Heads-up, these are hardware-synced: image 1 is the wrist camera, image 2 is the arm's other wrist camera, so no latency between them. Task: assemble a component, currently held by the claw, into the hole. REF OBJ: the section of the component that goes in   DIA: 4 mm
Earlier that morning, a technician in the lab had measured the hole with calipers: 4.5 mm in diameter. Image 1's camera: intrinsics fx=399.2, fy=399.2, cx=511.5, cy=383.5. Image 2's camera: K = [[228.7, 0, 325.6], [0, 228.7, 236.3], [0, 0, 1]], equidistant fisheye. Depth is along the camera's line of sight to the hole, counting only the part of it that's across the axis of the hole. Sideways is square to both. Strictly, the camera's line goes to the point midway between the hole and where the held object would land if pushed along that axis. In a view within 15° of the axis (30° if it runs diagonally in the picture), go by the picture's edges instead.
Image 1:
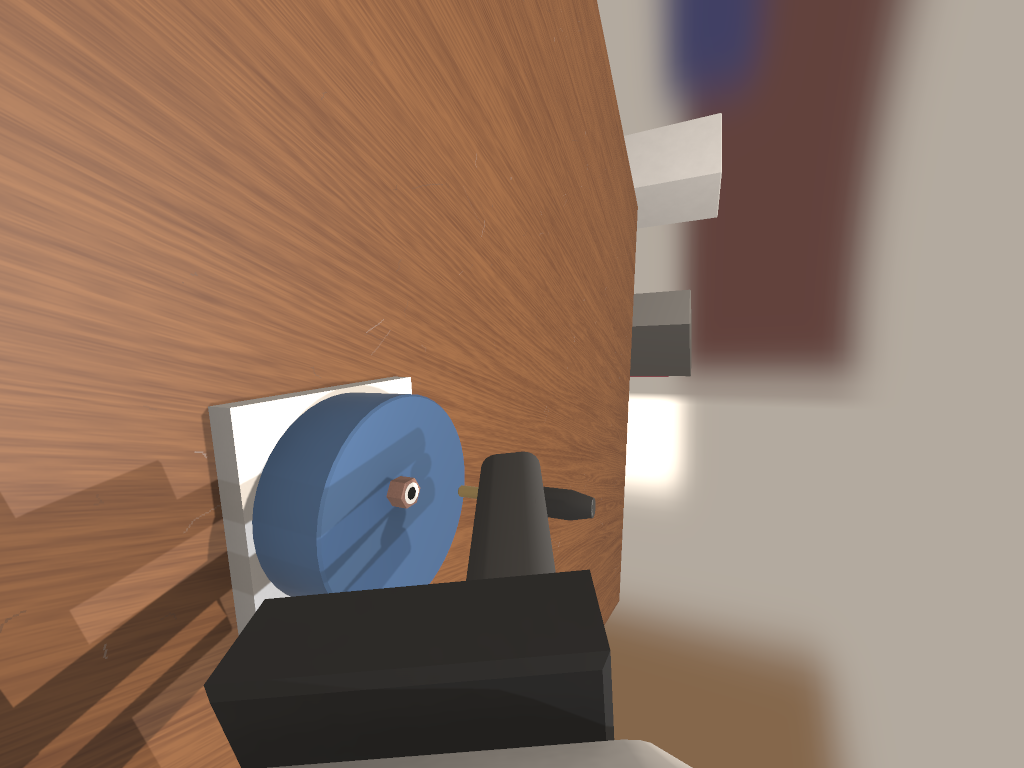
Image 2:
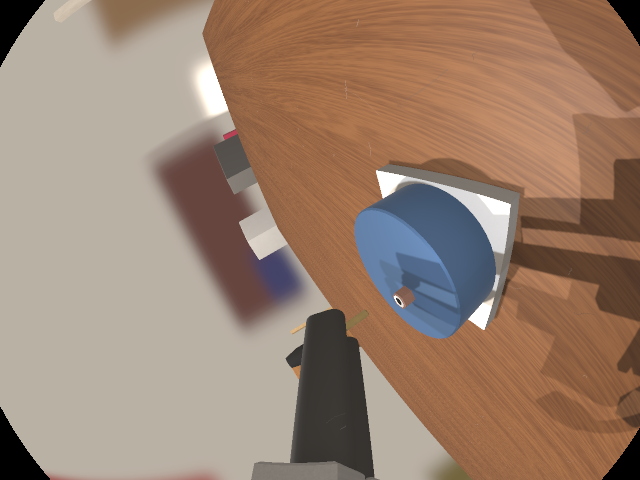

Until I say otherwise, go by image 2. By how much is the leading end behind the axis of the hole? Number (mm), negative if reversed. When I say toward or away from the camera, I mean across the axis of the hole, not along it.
4.3
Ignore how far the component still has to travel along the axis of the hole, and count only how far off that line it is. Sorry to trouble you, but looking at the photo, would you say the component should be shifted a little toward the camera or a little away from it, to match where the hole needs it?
toward
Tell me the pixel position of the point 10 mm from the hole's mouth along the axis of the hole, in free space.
(383, 312)
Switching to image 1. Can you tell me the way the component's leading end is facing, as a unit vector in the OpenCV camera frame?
[-0.91, 0.00, 0.42]
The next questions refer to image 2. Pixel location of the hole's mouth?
(398, 301)
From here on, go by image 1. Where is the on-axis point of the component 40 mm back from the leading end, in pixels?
(568, 504)
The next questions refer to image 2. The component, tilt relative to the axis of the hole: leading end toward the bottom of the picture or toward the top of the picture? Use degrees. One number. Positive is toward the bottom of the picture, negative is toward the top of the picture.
-1
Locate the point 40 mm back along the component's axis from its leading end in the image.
(301, 355)
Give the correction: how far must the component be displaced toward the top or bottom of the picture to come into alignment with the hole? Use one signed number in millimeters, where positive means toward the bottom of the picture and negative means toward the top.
+5.4 mm
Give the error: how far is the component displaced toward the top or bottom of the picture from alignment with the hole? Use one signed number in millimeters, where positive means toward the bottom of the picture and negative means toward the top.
-5.4 mm
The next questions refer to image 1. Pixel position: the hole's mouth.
(411, 493)
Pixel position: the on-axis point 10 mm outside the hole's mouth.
(435, 496)
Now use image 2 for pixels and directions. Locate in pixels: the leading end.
(367, 312)
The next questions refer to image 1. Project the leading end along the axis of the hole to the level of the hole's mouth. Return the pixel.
(423, 485)
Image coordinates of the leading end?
(459, 490)
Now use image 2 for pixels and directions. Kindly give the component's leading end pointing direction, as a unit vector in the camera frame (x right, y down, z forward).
[0.83, -0.50, 0.23]
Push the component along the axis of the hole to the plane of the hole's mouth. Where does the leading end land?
(390, 295)
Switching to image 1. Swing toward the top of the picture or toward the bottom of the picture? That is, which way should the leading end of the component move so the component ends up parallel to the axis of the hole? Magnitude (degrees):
Up, 1°
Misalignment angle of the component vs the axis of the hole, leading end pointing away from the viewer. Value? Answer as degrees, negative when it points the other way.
1
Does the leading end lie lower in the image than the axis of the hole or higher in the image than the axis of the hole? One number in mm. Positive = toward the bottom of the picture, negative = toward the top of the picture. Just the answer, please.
-3.3
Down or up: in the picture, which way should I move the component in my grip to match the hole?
down
